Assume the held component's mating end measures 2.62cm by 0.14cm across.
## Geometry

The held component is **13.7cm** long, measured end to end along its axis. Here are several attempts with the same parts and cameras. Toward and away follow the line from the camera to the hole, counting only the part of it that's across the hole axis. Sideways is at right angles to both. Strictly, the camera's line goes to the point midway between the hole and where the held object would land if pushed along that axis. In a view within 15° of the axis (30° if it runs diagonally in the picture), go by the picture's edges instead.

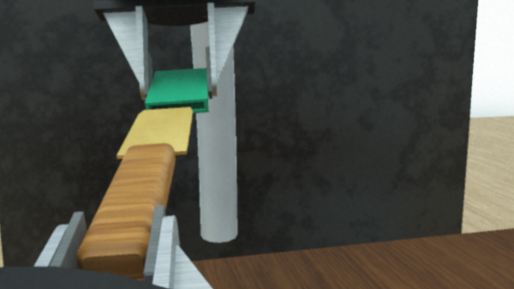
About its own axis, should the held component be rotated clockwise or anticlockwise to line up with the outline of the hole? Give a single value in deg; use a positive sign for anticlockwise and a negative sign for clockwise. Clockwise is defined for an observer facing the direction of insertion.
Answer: 0
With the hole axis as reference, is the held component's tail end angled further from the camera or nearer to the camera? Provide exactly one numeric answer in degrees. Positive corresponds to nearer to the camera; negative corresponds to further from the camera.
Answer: 4
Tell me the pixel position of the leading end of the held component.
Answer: (167, 109)
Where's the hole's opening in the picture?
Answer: (177, 107)

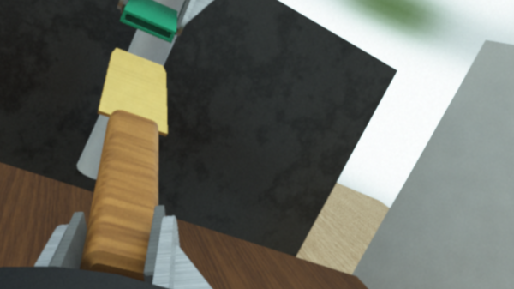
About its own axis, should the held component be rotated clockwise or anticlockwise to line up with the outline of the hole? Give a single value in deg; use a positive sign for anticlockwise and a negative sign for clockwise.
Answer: 0
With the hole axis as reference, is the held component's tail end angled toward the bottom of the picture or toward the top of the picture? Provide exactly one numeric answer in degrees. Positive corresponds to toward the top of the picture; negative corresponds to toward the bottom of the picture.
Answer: -6
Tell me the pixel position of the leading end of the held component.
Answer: (139, 57)
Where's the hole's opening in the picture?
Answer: (148, 26)

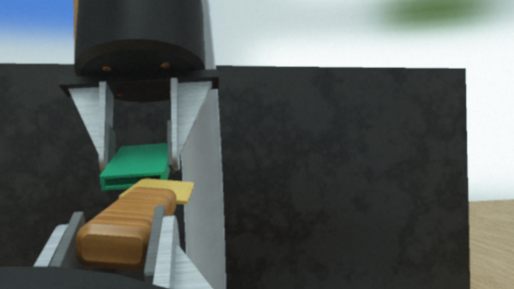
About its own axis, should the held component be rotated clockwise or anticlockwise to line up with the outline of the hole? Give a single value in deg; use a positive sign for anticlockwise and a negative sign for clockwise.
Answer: 9
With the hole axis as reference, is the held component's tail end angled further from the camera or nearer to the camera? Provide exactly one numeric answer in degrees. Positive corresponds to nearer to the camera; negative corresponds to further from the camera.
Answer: 10
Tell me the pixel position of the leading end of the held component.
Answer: (169, 181)
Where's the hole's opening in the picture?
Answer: (132, 180)

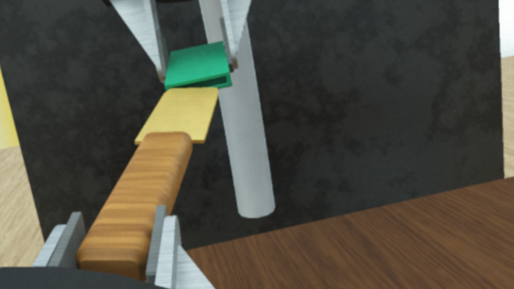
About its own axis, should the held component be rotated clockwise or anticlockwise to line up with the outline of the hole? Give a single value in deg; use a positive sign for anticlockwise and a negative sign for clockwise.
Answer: 8
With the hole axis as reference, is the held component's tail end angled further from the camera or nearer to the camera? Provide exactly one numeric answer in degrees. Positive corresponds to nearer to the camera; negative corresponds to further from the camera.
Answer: 1
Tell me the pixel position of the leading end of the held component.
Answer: (193, 88)
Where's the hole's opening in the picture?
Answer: (198, 85)

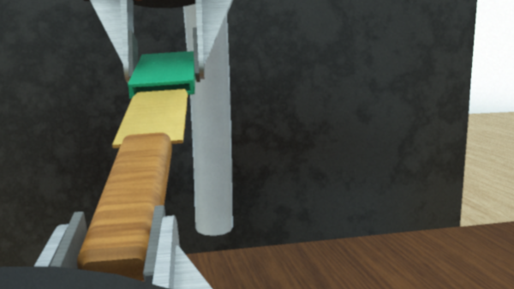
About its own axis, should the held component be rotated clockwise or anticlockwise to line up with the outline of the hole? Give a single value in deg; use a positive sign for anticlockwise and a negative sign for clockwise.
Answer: 0
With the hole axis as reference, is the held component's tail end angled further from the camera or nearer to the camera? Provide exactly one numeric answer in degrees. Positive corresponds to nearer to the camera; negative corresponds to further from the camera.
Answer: 0
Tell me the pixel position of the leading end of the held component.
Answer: (161, 91)
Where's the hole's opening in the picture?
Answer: (161, 89)

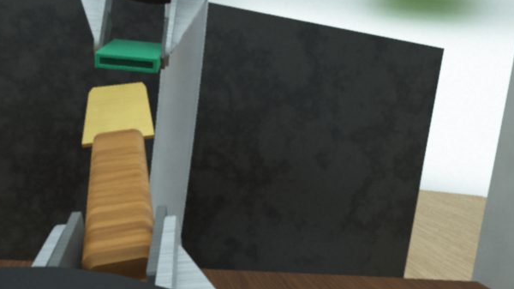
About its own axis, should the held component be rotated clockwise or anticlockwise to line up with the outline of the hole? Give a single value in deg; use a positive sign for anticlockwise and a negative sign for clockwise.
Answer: -10
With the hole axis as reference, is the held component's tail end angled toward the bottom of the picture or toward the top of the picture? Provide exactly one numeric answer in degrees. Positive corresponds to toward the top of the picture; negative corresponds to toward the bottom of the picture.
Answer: -7
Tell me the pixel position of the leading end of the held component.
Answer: (117, 85)
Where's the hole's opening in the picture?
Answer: (126, 63)

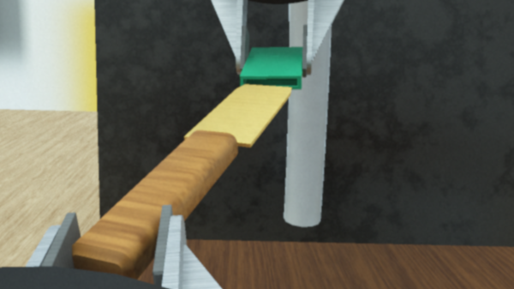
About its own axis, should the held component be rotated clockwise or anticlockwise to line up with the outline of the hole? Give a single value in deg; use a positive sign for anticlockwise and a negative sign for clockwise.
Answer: 0
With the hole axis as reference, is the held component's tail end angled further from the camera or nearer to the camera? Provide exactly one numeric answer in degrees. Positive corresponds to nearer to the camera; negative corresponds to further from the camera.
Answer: -4
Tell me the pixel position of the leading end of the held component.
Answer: (268, 86)
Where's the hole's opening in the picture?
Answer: (270, 82)

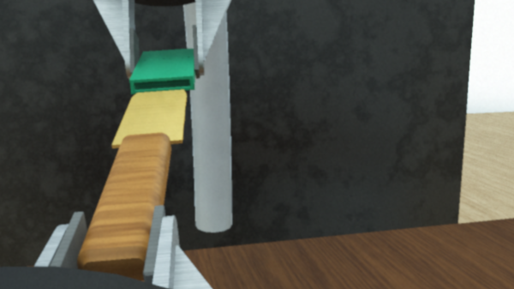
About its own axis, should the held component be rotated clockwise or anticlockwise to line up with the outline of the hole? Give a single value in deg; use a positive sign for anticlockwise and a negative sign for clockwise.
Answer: 0
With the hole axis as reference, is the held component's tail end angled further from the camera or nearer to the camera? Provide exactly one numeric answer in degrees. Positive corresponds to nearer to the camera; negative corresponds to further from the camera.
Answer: 0
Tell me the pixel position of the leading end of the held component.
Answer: (160, 91)
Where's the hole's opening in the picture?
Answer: (162, 84)
